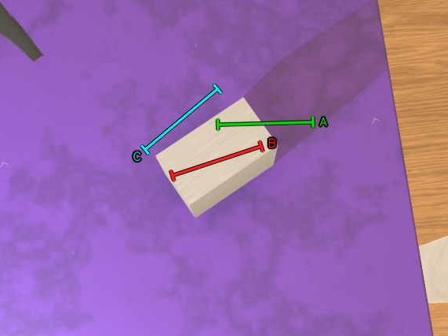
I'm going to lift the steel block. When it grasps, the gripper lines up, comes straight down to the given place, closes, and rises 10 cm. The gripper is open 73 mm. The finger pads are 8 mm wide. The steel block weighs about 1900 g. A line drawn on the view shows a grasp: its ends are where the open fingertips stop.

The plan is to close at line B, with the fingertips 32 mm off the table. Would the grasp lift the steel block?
No.
